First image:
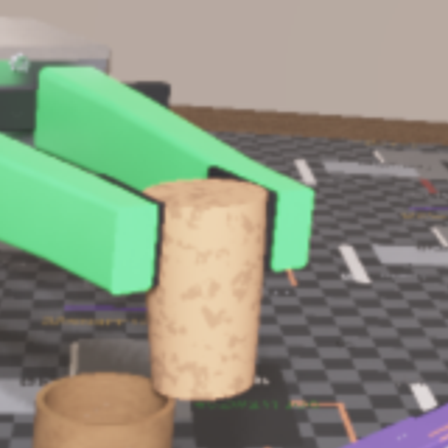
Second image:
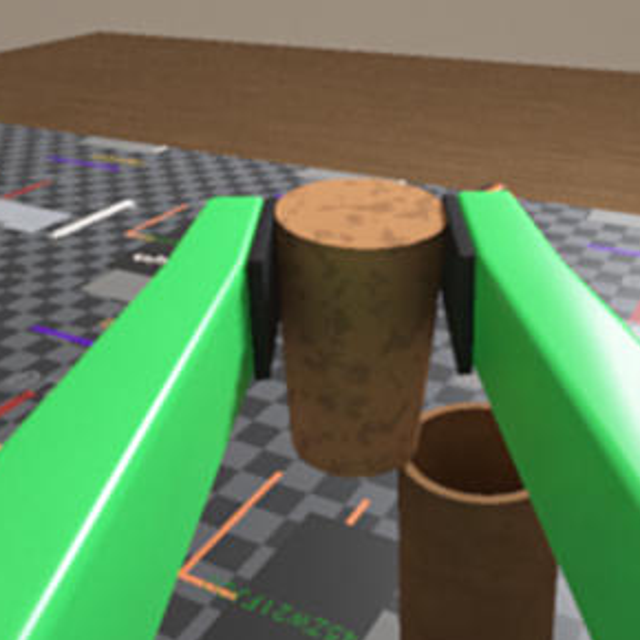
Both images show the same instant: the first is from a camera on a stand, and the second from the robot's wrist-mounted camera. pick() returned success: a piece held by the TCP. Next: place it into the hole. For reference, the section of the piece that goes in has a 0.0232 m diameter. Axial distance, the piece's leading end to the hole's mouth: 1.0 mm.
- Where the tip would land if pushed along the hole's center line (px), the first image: [202, 385]
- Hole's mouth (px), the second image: [480, 448]
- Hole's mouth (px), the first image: [106, 398]
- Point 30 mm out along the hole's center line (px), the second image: [486, 274]
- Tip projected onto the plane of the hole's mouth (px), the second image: [354, 440]
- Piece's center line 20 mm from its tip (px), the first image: [204, 286]
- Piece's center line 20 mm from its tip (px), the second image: [358, 328]

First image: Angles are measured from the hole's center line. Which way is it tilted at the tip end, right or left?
right

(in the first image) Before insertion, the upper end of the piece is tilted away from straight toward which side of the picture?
Left
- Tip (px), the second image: [354, 435]
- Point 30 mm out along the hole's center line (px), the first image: [118, 251]

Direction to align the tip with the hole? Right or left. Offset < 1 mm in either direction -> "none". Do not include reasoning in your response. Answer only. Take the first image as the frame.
Left

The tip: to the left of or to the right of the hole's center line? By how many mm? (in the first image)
Right, 18 mm
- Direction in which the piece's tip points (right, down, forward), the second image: [-0.04, 0.91, 0.41]

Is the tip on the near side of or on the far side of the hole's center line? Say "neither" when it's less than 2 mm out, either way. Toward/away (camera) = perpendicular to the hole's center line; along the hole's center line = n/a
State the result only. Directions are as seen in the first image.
Far side
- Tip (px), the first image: [203, 380]
